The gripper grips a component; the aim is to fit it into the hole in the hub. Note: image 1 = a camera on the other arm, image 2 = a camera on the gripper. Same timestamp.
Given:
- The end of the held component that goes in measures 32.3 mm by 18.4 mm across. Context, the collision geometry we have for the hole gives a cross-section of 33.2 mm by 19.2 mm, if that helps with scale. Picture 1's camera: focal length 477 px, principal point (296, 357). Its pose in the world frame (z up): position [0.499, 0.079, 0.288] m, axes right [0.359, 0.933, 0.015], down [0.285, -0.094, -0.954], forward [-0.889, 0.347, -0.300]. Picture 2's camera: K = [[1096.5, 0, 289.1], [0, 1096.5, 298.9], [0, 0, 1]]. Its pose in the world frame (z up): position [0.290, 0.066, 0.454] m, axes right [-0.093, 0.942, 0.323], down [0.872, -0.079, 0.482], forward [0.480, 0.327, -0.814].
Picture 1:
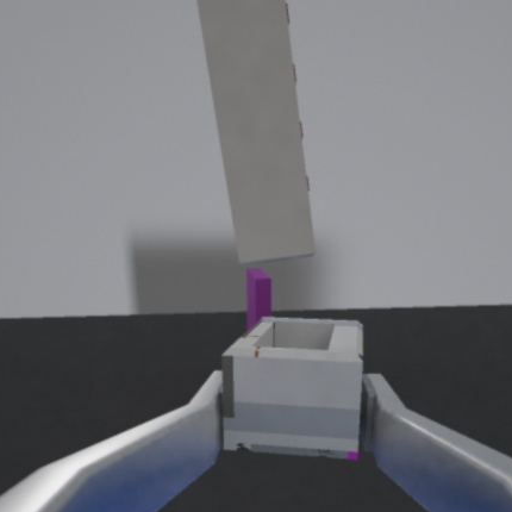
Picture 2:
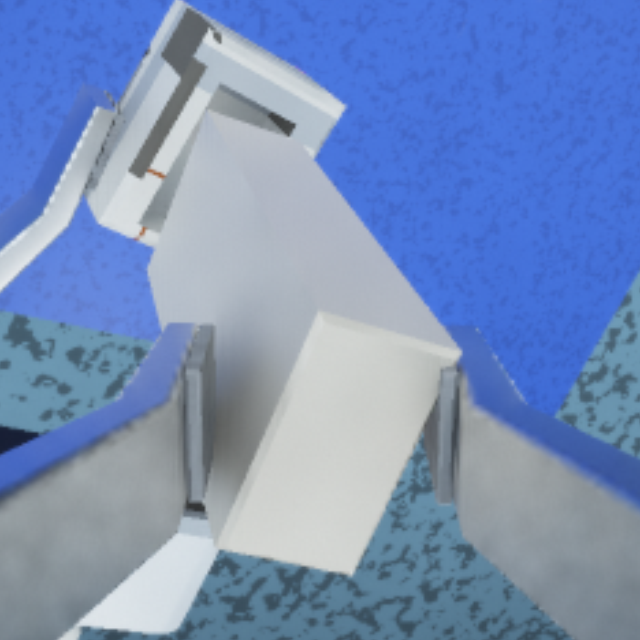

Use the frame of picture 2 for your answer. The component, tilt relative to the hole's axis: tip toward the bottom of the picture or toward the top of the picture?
Down
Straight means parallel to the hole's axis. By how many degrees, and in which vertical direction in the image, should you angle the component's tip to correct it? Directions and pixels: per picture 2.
4° up
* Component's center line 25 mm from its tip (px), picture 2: (245, 255)
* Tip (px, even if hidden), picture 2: (221, 204)
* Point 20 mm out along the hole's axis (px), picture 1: (299, 262)
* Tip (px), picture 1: (277, 257)
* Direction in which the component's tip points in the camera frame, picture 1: [0.13, 0.96, 0.26]
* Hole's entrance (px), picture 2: (217, 174)
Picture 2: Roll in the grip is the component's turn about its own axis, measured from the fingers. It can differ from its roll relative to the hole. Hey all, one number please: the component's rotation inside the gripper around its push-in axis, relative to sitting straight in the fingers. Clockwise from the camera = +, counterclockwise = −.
23°
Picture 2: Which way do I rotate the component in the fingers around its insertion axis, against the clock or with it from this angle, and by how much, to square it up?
Against the clock, 23°
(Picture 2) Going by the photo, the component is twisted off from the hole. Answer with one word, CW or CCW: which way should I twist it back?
CW
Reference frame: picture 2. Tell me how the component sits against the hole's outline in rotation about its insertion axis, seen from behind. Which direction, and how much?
Counterclockwise, 10 degrees
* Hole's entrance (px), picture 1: (298, 333)
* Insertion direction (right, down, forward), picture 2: [-0.34, -0.45, 0.82]
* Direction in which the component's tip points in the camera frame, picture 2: [-0.21, -0.41, 0.89]
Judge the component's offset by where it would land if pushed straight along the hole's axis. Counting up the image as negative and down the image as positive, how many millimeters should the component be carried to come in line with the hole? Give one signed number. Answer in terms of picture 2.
+3 mm
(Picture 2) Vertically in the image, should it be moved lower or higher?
Lower
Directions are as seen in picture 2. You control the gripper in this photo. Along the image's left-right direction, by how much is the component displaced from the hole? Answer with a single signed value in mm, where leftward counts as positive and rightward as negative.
+5 mm
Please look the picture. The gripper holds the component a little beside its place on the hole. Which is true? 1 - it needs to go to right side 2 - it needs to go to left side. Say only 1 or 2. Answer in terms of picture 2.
1
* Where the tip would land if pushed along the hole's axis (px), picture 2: (191, 165)
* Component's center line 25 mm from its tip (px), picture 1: (263, 159)
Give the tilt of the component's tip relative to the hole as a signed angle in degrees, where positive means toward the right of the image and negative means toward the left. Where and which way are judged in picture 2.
+8°
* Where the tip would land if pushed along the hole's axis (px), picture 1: (277, 333)
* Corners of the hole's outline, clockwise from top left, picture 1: (274, 321), (335, 324), (328, 350), (251, 346)
